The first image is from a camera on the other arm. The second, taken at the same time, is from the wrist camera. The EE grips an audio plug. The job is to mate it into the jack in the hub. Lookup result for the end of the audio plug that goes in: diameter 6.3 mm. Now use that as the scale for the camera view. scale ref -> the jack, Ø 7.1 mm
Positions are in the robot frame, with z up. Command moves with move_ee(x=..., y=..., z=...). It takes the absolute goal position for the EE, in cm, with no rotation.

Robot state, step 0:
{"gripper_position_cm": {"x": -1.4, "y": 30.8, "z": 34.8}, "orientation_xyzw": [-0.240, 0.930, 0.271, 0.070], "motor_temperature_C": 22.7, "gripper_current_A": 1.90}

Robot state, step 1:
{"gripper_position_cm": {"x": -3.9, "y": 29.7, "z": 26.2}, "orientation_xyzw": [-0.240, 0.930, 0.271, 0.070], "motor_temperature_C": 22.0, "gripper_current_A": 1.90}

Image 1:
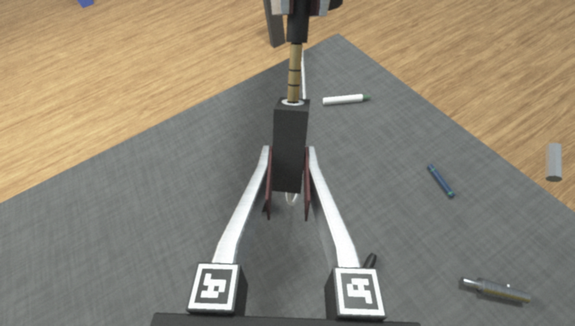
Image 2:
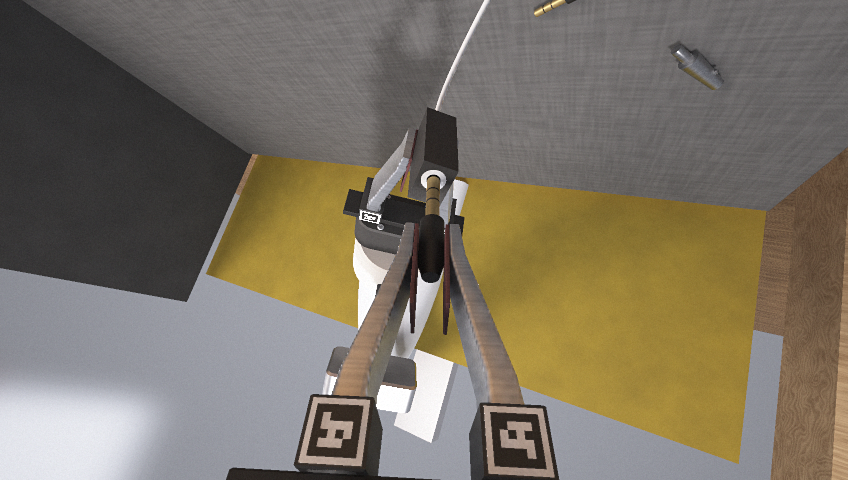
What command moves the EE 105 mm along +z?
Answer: move_ee(x=-3.9, y=29.7, z=36.7)
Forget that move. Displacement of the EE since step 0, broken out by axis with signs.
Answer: {"x": -2.5, "y": -1.1, "z": -8.6}
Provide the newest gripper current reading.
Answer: 1.90 A
